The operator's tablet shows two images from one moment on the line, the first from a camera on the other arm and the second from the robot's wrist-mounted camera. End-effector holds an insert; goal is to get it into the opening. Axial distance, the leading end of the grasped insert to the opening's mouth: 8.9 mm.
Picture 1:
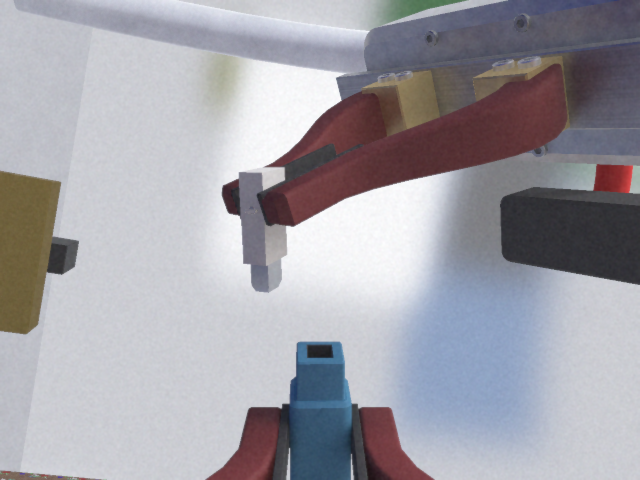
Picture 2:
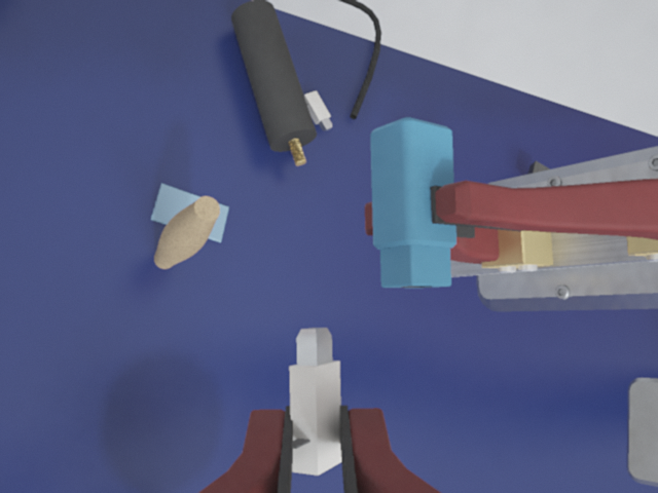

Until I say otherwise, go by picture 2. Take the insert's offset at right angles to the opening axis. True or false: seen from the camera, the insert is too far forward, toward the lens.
True
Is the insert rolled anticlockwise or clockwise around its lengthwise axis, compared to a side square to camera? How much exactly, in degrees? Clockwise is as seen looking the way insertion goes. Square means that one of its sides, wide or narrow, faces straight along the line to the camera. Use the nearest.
29 degrees anticlockwise
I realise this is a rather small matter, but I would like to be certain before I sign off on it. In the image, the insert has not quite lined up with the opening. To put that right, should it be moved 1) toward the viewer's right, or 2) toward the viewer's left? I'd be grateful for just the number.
1
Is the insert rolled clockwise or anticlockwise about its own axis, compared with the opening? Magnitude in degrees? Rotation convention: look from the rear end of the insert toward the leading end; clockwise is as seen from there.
25 degrees clockwise
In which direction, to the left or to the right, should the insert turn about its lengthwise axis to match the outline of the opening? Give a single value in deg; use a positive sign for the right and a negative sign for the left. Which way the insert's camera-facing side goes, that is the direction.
-25
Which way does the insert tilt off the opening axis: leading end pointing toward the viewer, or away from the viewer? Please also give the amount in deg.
2 degrees toward
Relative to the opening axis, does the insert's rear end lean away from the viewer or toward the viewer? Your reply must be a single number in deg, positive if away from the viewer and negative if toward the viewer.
+2
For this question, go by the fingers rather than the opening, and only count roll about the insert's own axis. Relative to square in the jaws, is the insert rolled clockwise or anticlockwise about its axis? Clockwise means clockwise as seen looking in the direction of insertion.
Anticlockwise
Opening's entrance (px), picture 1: (319, 351)
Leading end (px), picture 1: (267, 289)
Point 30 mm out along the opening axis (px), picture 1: (319, 216)
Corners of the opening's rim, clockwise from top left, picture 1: (307, 344), (331, 344), (332, 357), (307, 357)
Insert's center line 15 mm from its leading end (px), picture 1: (264, 230)
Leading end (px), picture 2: (314, 328)
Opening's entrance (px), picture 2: (416, 286)
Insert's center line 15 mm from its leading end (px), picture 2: (316, 397)
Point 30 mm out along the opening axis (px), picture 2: (421, 423)
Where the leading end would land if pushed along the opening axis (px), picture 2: (313, 288)
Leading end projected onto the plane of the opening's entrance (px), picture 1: (267, 322)
